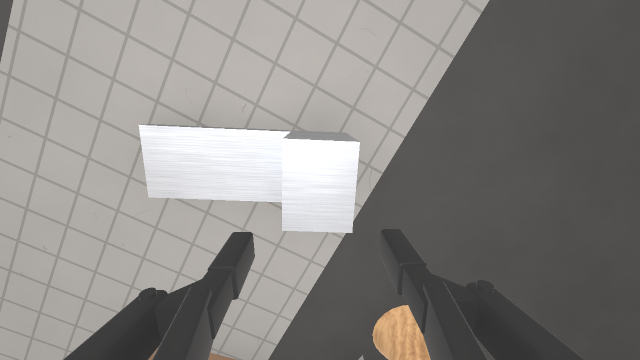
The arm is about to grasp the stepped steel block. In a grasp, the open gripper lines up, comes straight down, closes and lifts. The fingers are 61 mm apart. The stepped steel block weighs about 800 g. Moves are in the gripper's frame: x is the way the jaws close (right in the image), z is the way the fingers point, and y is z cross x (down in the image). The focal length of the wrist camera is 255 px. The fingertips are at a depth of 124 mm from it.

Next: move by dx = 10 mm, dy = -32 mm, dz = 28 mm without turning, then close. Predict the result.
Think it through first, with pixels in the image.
Open fingertips: (279, 168) and (388, 166)
Their height above the table: 17 mm
Way in: clear.
The fingers overlap it by 31 mm from their tips.
Width at the pads: 32 mm
Once gripped, the pads press on it head-on.
Weight: about 800 g
Center of mass: (281, 170), 21 mm horizontally from the middle of where it's gripped
The pads can hold that.
Answer: It's held firmly, and lifts cleanly.

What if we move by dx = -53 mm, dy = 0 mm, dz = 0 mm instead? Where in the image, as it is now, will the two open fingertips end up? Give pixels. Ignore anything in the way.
(143, 247) and (270, 244)
